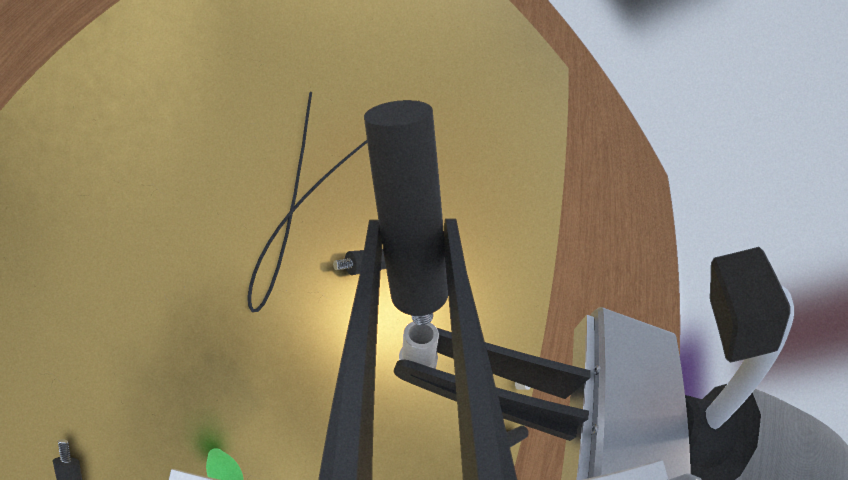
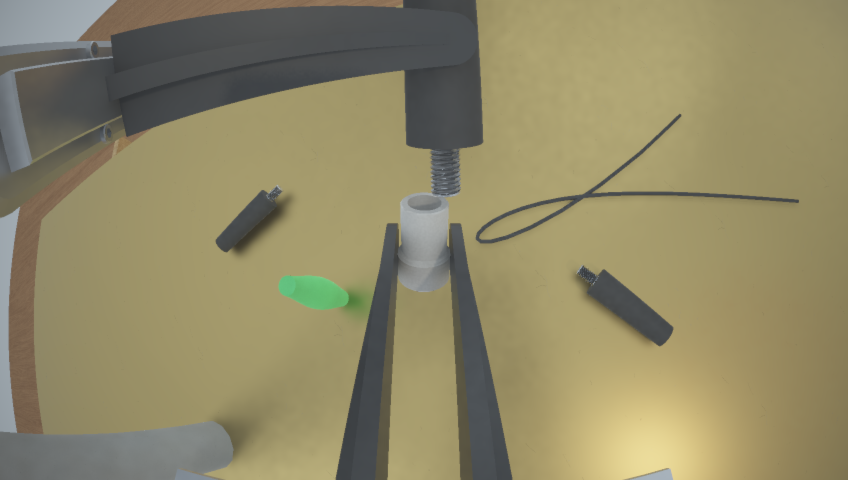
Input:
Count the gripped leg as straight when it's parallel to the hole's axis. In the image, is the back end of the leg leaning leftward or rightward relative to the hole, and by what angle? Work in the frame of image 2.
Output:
Leftward, 3°
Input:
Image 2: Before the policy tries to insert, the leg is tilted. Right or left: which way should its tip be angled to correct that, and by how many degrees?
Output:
Left, 3 degrees
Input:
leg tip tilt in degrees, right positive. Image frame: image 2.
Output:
3
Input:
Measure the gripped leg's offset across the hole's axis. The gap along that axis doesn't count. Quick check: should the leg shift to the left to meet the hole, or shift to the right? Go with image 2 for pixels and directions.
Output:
It should shift to the left.
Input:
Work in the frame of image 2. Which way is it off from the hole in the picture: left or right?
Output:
Right
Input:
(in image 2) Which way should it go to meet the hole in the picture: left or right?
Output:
Left
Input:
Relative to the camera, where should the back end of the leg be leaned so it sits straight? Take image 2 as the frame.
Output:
Toward the camera
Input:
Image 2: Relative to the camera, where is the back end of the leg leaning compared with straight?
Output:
Away from the camera
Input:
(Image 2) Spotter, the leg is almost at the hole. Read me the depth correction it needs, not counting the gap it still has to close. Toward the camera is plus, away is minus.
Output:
+2.0 mm
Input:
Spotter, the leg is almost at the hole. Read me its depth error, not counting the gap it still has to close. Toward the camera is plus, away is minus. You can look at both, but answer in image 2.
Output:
-2.0 mm
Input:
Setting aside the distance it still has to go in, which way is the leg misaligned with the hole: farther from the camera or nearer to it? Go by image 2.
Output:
Farther
